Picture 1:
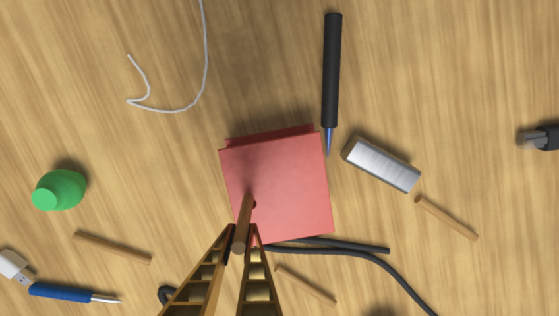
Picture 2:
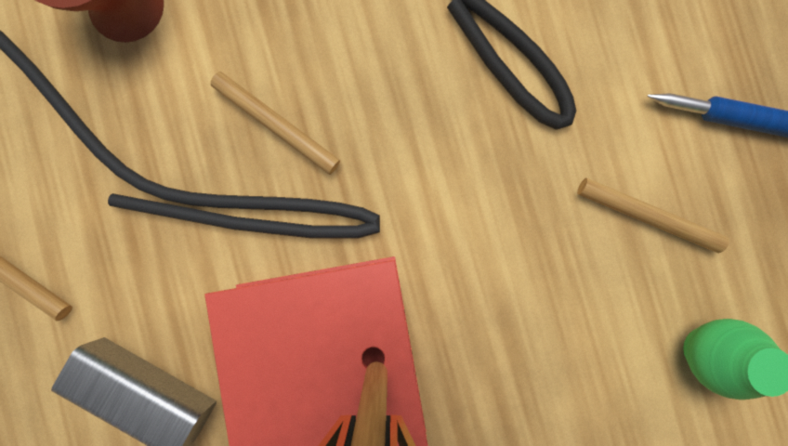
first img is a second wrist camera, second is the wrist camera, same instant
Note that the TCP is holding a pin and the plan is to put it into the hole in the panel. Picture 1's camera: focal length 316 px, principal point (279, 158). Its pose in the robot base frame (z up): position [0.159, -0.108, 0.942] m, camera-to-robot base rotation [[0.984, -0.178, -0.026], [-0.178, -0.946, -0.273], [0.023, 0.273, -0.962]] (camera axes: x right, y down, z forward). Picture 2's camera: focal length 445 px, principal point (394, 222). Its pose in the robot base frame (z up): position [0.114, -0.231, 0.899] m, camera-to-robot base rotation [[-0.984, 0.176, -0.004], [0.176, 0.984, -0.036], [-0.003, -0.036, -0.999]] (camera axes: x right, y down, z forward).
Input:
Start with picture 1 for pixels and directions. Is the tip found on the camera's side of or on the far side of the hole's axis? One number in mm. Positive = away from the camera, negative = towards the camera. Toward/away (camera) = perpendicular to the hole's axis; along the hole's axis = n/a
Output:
-4.4
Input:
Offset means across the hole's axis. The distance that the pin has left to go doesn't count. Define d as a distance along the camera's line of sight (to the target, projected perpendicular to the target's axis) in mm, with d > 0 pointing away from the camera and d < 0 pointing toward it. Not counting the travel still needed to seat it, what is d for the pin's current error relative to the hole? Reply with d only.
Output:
-4.4
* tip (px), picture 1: (248, 197)
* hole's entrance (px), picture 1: (250, 204)
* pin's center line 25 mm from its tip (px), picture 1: (245, 214)
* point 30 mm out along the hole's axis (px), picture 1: (247, 225)
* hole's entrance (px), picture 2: (373, 358)
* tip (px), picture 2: (376, 373)
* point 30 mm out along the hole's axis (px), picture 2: (367, 388)
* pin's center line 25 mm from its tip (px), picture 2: (373, 399)
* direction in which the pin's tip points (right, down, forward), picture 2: [0.00, 0.04, 1.00]
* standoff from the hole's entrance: 0.2 mm
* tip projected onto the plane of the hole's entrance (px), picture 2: (376, 372)
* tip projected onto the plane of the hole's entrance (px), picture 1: (248, 197)
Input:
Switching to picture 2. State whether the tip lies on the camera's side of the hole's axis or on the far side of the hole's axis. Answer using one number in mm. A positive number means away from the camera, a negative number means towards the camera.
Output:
4.5
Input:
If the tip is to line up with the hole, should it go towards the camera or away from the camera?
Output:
towards
